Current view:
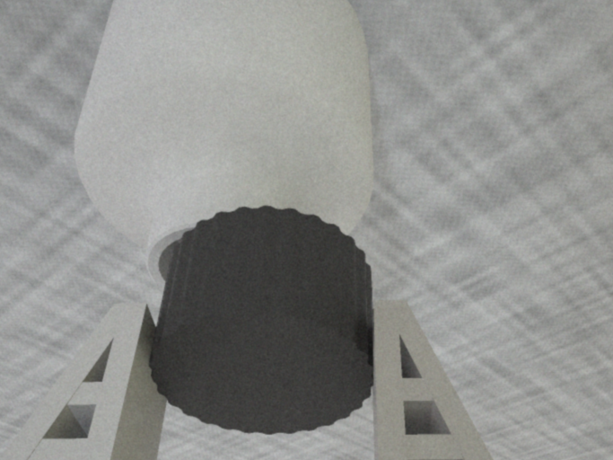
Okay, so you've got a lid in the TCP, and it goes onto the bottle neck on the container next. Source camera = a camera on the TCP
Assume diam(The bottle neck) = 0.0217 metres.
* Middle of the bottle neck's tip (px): (218, 271)
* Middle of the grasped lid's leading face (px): (272, 279)
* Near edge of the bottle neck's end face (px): (219, 226)
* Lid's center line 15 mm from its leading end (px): (264, 366)
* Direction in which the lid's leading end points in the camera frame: [-0.01, -0.79, 0.61]
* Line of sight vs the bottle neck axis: 53°
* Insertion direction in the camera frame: [-0.02, -0.84, 0.55]
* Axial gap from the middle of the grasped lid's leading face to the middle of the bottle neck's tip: 5.0 mm
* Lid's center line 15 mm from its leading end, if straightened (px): (267, 371)
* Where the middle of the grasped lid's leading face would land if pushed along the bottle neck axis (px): (273, 252)
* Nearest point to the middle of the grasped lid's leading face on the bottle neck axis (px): (215, 298)
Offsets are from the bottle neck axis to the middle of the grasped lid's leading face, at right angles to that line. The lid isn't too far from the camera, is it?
No, it isn't.
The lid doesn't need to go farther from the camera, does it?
Yes, it does.
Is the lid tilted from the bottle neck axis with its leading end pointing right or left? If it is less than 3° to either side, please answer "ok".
ok
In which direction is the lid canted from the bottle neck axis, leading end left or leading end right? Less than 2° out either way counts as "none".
none
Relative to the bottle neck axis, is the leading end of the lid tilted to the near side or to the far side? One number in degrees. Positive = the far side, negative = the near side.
4
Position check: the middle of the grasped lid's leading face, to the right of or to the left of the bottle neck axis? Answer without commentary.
Right
